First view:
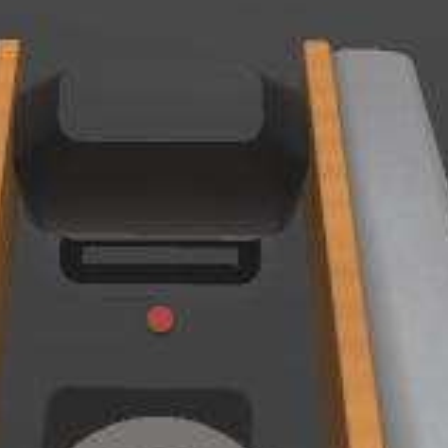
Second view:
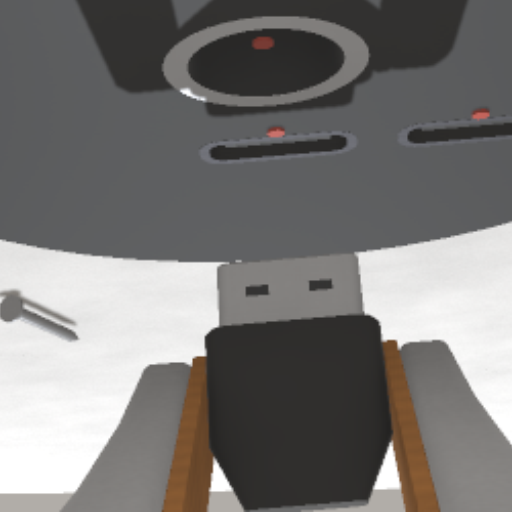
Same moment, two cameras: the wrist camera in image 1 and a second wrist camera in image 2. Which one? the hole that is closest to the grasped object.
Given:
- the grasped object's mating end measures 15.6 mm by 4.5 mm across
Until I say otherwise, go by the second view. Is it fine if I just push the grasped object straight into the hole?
Yes. It's lined up and straight, so slide it straight in.
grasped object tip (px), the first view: x=160, y=210
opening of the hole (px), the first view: x=160, y=253
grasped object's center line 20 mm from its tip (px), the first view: x=160, y=125
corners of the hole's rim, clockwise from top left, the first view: x=60, y=221, x=260, y=223, x=261, y=285, x=58, y=283
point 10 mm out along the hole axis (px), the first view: x=160, y=220
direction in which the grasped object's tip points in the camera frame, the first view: [0.01, 0.45, 0.89]
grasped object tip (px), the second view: x=287, y=262
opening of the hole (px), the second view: x=278, y=147
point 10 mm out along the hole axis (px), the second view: x=285, y=232
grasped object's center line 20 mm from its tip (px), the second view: x=303, y=459
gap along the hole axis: 13 mm
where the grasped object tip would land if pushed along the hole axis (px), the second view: x=278, y=147
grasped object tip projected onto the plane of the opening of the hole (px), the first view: x=160, y=254
